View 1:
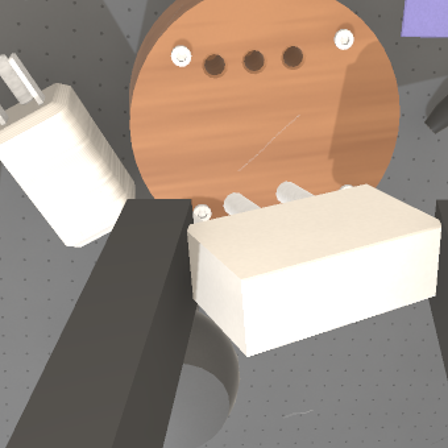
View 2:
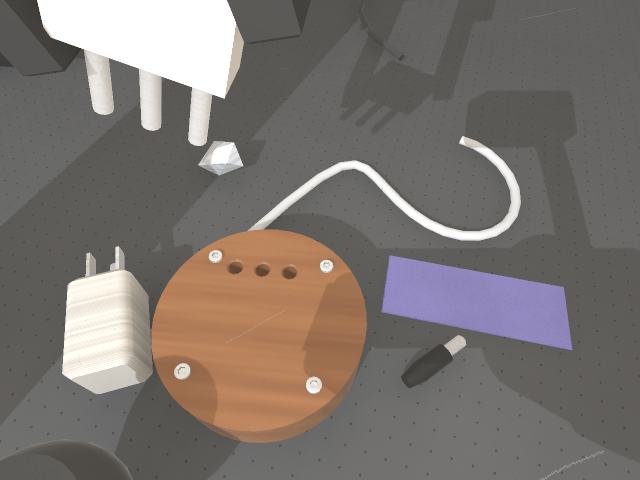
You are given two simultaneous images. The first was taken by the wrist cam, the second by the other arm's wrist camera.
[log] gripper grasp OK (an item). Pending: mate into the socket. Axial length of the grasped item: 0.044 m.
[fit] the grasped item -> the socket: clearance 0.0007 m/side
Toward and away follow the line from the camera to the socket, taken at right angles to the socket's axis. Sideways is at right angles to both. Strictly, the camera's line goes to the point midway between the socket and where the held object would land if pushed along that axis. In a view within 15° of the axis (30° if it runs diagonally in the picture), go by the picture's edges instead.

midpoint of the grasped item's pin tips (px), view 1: (234, 203)
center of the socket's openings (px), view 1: (254, 61)
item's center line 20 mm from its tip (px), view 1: (280, 236)
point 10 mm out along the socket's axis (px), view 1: (260, 69)
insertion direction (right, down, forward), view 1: [-0.21, -0.49, 0.85]
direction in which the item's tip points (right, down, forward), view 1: [-0.49, -0.38, 0.78]
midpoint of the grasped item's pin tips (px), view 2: (151, 124)
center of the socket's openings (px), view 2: (262, 269)
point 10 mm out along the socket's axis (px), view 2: (259, 257)
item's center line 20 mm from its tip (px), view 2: (150, 54)
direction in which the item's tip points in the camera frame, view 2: [-0.31, 0.55, 0.78]
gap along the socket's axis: 83.8 mm
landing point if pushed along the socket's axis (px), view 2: (217, 280)
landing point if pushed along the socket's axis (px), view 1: (197, 92)
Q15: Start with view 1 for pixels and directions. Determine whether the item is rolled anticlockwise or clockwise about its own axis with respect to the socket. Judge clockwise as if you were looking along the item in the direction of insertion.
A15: clockwise
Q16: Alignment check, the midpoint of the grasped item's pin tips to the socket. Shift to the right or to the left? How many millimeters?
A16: 19.7 mm right
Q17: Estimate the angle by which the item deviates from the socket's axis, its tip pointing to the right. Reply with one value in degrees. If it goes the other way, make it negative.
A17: -17.2
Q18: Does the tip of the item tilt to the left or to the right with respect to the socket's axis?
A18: left
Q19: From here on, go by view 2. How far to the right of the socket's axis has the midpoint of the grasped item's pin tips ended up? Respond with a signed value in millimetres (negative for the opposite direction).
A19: -19.7
